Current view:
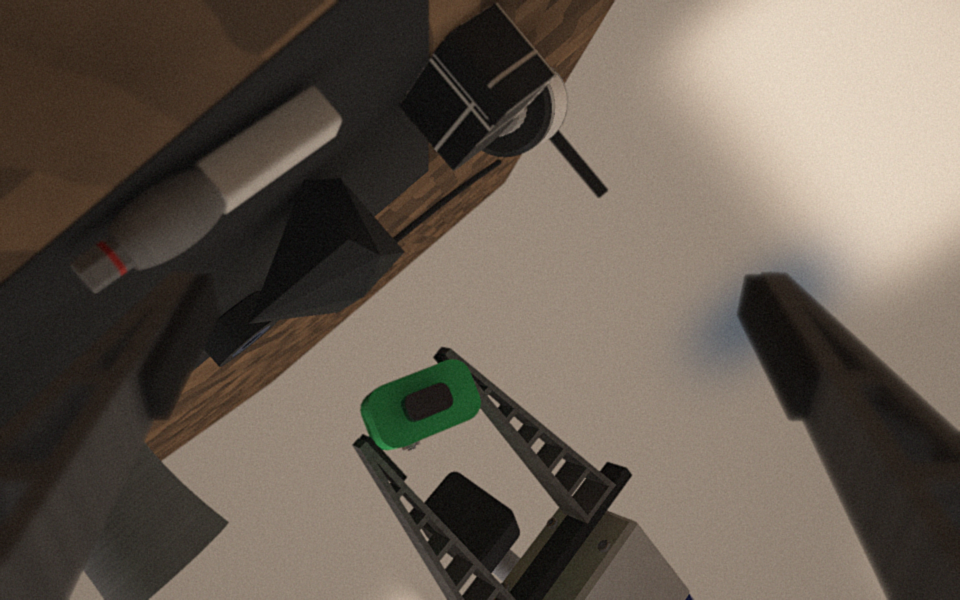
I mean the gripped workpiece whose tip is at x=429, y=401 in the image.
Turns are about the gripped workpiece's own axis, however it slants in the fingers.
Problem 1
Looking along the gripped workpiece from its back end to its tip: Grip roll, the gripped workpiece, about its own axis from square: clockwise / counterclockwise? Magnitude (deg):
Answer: counterclockwise, 26 degrees
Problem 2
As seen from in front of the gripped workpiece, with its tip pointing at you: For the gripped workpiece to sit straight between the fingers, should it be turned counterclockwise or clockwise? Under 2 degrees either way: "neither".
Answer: counterclockwise
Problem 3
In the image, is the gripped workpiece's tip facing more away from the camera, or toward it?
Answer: toward
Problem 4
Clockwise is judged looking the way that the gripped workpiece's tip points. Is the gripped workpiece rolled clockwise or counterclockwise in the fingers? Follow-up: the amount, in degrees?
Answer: counterclockwise, 26 degrees
